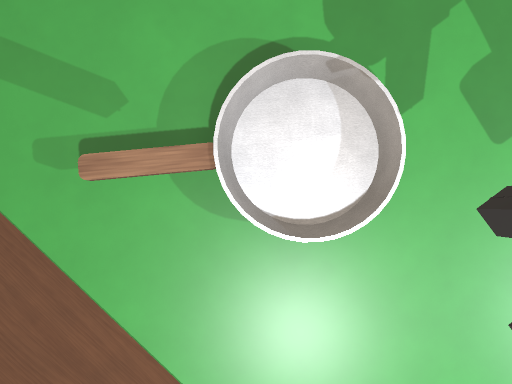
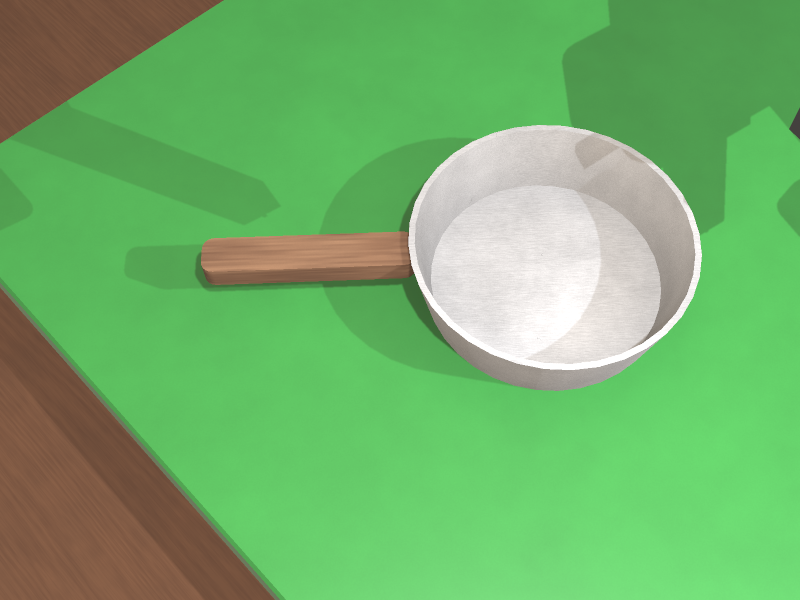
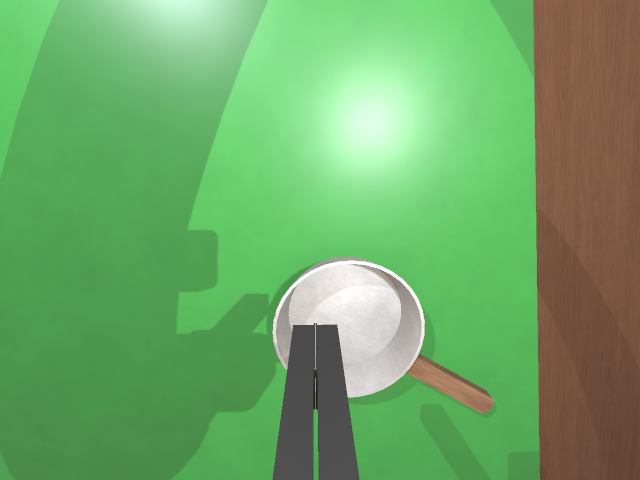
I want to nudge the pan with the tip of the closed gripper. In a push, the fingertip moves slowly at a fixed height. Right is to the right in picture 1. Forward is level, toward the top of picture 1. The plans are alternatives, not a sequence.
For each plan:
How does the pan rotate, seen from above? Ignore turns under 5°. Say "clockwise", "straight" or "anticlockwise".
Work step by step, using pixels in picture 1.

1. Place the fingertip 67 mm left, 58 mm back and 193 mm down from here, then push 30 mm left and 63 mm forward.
Center of mass: (297, 150)
Path: (324, 274) to (291, 204)
Looking along the push, its line passes 26 mm left of the center of mass.
Pushing on the left turns it clockwise.
Answer: clockwise

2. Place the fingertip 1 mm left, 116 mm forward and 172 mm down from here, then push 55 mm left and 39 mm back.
Center of mass: (297, 150)
Path: (403, 74) to (339, 120)
The line of the push goes through the center of mass.
That leaves almost no lever to turn it.
Answer: straight

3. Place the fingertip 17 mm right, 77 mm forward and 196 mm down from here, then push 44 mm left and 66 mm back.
Center of mass: (297, 150)
Path: (416, 124) to (368, 196)
Looking along the push, its line passes 76 mm left of the center of mass.
Pushing on the left turns it clockwise.
Answer: clockwise

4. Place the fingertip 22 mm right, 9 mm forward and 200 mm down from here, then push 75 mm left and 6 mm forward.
Center of mass: (297, 150)
Path: (421, 199) to (338, 192)
Looking along the push, its line passes 34 mm left of the center of mass.
Pushing on the left turns it clockwise.
Answer: clockwise

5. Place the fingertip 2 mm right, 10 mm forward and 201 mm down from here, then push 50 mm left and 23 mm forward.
Center of mass: (297, 150)
Path: (398, 198) to (343, 172)
The line of the push goes through the center of mass.
That leaves almost no lever to turn it.
Answer: straight
